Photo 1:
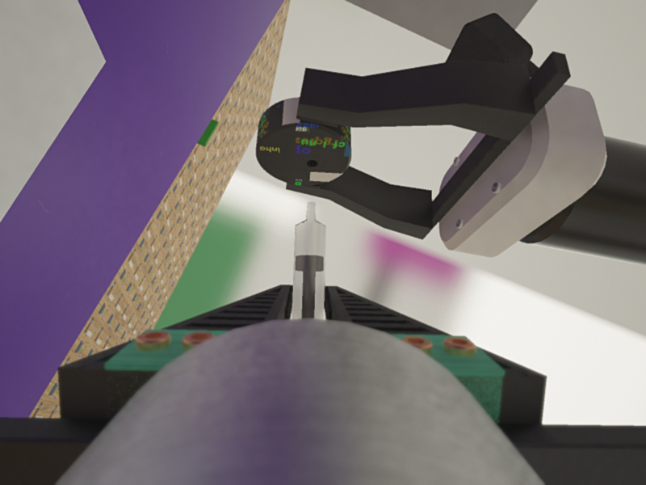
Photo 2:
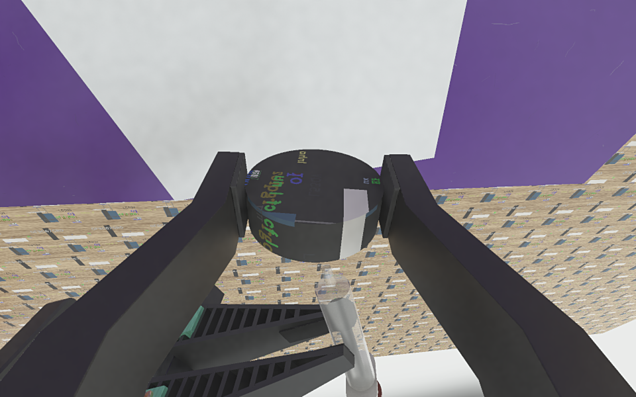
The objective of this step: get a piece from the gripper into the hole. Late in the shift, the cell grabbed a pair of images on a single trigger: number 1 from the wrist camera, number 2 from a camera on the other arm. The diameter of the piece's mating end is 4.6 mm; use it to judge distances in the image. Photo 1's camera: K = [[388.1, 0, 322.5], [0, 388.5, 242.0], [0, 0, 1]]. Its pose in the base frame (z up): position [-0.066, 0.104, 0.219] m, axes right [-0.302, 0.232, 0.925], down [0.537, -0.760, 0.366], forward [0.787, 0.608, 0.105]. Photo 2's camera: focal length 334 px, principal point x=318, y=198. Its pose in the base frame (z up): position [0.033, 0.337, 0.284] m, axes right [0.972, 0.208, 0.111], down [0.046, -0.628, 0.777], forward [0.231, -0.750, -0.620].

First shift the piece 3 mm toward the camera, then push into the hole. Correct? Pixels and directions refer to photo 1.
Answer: No. Swing the piece's rear end 16° toward the camera, pivoting on its leading end. Then make that move, and push it straight in.
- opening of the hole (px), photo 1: x=312, y=163
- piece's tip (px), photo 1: x=311, y=202
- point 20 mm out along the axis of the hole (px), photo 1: x=311, y=199
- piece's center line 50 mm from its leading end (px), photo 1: x=308, y=312
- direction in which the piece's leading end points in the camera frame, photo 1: [0.02, -0.98, 0.18]
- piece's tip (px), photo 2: x=326, y=268
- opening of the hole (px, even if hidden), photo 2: x=320, y=226
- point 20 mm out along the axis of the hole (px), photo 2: x=318, y=266
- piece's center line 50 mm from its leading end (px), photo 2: x=350, y=343
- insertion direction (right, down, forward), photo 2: [0.04, -0.82, -0.58]
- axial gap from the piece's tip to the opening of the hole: 20 mm
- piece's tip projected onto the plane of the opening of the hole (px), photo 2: x=329, y=227
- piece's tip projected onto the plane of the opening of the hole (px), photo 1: x=312, y=167
